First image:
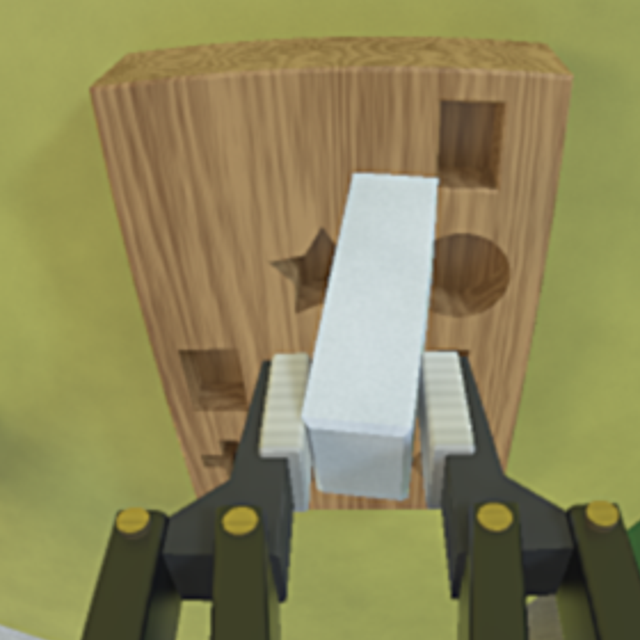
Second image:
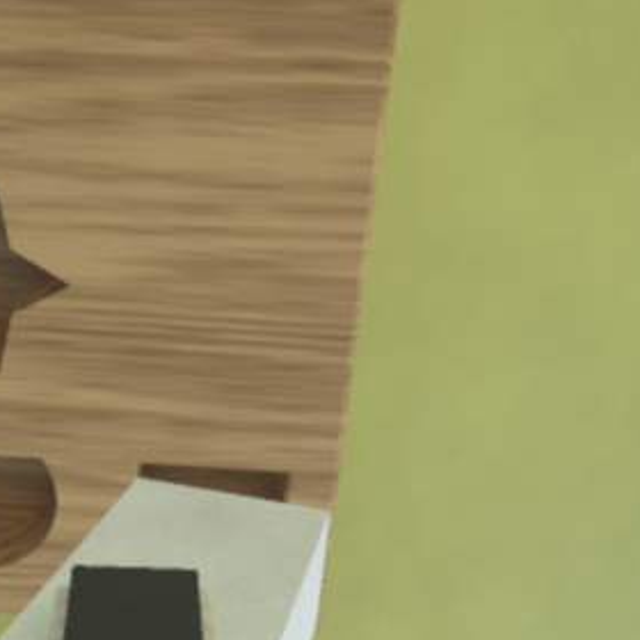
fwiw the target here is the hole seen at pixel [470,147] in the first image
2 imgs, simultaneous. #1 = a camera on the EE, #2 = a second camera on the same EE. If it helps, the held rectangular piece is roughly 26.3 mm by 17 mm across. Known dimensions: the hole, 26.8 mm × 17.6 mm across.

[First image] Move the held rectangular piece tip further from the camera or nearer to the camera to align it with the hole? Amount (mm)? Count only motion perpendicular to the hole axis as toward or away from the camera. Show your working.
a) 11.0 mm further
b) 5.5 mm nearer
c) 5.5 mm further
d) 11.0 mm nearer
The first image: tip at (395, 218), hole at (470, 147)
The second image: tip at (228, 547), hole at (209, 511)
Let g be the gap along the axis, d the offset away from the first image's camera, and s the offset to the right in the first image
s ≈ -20.8 mm
In the first image it looks 10.7 mm out along the axis: 0.4 g + 0.91 d + 0.12 s = 10.7
In the second image it looks 4.9 mm out along the axis: 0.51 g + 0.12 d + 0.85 s = 4.9
Solving: g = 45.6 mm, d = -5.5 mm
So: c

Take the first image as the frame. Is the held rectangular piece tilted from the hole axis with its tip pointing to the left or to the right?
right

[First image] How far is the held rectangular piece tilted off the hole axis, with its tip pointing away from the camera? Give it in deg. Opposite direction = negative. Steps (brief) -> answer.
Tip at (395, 218)
50 mm back along its center line: (366, 413)
If it were straight, that would be at (401, 368)
The difference has a component of 47.7 px further from the camera
At about 4.4 px/mm, that's 47.7 / 4.4 = 10.8 mm
Its tail end leans asin(10.8 / 50) = 12° that way, so its tip points nearer to the camera
So: -12

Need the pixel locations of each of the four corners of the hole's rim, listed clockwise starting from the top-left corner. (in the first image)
(440, 101), (505, 103), (497, 190), (436, 188)

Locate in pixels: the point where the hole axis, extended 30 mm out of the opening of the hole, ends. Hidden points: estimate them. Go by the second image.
(207, 609)

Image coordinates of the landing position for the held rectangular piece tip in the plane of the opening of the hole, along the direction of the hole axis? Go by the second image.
(226, 406)

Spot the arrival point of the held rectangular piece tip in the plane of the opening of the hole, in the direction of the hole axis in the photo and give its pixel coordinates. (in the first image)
(392, 140)

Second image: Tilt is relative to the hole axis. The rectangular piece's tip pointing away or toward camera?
away
